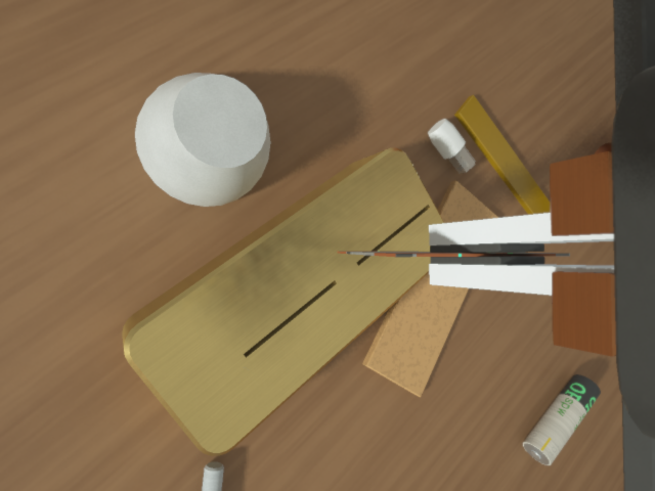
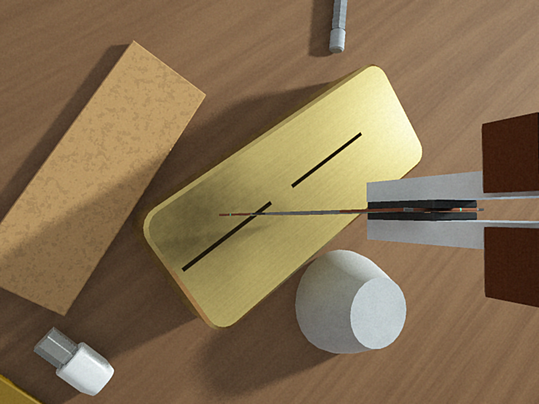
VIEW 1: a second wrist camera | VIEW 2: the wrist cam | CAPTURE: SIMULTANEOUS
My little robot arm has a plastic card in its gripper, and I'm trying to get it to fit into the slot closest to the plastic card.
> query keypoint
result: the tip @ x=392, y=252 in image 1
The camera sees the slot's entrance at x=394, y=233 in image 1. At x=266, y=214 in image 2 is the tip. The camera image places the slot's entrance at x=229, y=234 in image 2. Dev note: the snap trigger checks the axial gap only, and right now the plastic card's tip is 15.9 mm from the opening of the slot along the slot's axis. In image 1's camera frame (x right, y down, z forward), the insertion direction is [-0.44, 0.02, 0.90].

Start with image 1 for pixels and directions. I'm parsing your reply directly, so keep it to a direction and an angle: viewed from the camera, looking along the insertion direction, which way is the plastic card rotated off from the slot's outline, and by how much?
clockwise 35°
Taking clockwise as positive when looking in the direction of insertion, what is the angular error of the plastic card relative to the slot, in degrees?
35°
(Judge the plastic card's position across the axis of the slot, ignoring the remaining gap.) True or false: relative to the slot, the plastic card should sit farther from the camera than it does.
True
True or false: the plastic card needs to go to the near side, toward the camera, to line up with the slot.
False
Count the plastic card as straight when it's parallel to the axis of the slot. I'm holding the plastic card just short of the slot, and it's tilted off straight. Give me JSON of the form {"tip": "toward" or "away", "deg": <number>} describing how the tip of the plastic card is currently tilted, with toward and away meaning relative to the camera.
{"tip": "away", "deg": 16}
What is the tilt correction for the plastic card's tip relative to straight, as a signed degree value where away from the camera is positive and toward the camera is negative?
-16°
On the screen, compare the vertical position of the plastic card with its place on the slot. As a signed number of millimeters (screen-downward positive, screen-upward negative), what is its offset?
+9 mm
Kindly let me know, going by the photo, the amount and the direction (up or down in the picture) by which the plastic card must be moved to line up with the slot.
Up, 9 mm
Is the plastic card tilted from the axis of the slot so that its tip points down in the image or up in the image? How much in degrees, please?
0°
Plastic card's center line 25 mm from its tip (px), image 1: x=410, y=252
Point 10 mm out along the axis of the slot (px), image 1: x=406, y=232
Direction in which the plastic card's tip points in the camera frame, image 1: [-0.17, 0.00, 0.99]
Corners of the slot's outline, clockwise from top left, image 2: x=181, y=268, x=269, y=201, x=271, y=204, x=184, y=271
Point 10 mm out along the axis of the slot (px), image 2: x=236, y=235
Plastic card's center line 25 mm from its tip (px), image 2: x=306, y=213
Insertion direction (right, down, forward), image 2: [-0.44, 0.02, 0.90]
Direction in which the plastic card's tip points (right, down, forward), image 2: [-0.67, 0.04, 0.74]
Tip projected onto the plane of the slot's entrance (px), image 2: x=252, y=214
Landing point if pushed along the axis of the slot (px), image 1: x=374, y=252
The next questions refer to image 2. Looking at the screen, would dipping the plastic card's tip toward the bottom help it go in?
No
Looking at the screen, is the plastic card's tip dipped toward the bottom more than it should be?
Yes
